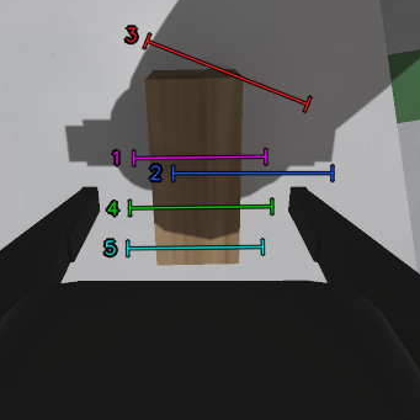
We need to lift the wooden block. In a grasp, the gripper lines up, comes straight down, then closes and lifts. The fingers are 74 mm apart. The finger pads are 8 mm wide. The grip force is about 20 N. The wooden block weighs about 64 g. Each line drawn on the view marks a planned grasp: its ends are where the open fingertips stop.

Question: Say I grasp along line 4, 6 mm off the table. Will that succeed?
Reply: Yes
